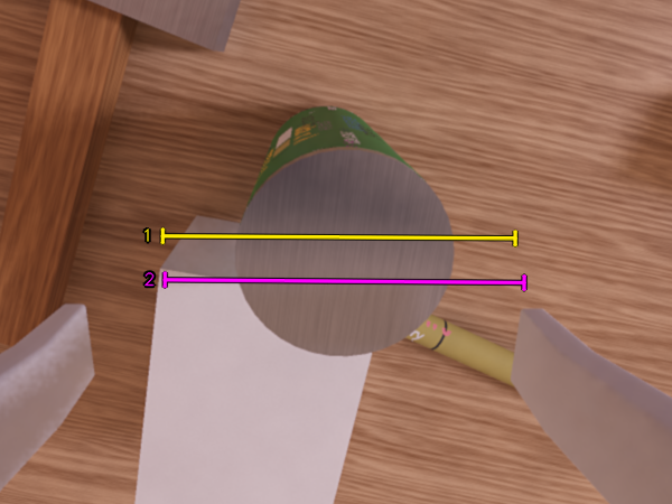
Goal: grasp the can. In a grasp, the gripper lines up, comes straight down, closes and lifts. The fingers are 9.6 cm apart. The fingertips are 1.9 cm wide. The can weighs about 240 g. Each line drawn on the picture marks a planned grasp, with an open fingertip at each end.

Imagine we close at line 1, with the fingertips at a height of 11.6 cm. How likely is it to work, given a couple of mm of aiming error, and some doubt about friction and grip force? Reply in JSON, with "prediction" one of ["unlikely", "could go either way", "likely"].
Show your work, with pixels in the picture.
Open fingertips: (162, 236) and (515, 238)
Way in: clear.
The fingers overlap it by 1.8 cm from their tips.
Width at the pads: 5.2 cm
Once gripped, the pads press on it head-on.
Weight: about 240 g
Center of mass: (331, 197), 0.1 cm horizontally from the middle of where it's gripped
The pads can hold that.
Answer: {"prediction": "likely"}
